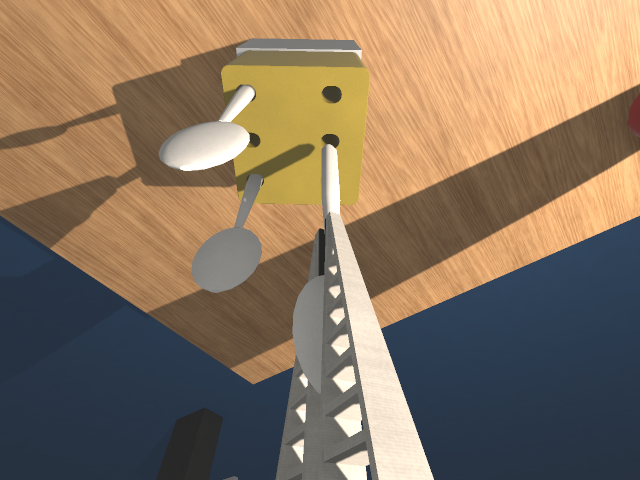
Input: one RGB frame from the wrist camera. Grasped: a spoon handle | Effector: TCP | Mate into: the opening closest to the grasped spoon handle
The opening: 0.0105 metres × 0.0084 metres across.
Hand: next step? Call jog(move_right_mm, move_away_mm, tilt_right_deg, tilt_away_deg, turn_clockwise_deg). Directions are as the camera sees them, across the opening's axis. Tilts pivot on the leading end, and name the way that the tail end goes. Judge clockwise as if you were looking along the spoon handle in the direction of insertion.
jog(0.7, 0.5, 1, -10, -23)
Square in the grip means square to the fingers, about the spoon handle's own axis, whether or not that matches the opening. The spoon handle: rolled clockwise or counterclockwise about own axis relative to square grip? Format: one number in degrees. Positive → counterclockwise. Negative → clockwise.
0
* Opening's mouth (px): [330, 141]
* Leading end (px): [329, 147]
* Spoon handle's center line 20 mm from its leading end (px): [329, 168]
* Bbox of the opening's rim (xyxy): [320, 133, 339, 148]
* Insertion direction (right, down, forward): [0.00, -0.59, 0.81]
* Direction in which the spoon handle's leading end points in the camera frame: [0.00, -0.71, 0.70]
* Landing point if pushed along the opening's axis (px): [328, 140]
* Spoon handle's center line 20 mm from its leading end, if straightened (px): [329, 162]
